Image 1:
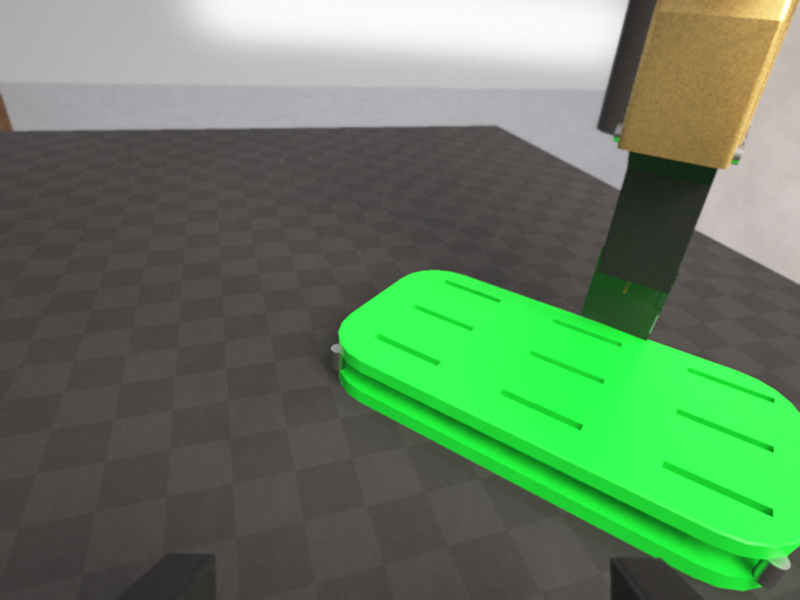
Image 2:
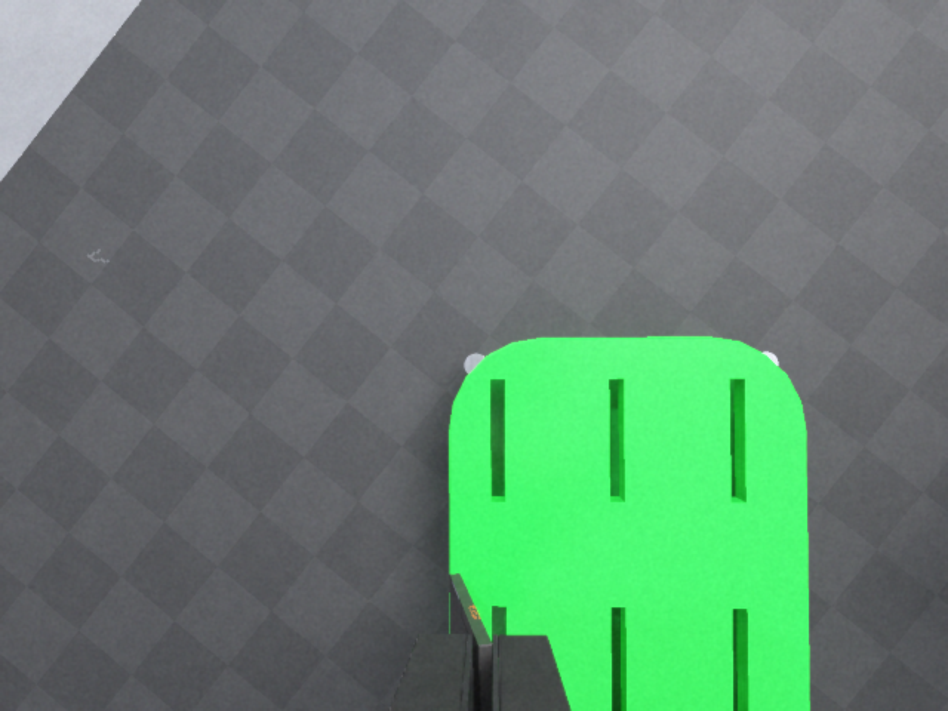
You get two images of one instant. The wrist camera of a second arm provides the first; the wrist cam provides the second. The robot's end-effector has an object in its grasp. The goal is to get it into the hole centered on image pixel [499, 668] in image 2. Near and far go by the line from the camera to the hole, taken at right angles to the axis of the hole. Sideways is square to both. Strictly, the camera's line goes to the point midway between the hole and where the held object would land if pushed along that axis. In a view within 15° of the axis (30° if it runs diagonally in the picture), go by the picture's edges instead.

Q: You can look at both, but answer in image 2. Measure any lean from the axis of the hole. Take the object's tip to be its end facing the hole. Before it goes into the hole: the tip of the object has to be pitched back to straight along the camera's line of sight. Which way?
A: Toward the lens

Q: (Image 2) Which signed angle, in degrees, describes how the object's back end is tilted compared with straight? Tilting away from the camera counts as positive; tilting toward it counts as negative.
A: -4°

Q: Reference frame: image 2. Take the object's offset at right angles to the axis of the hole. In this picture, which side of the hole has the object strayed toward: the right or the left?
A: It has strayed toward the left.

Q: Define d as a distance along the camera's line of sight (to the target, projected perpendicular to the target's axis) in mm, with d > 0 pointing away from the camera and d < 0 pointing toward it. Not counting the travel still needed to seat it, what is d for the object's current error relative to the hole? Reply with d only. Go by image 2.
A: -6.6

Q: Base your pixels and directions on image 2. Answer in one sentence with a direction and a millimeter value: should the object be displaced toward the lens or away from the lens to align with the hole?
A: It should be displaced 6.6 mm away from the lens.

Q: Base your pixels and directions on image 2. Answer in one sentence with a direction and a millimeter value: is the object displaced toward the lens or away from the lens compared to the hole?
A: It is displaced 6.6 mm toward the lens.

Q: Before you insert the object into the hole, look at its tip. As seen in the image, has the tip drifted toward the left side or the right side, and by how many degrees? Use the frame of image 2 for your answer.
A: The left side, 12 degrees

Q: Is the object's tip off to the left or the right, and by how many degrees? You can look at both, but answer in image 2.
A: The left, 12°
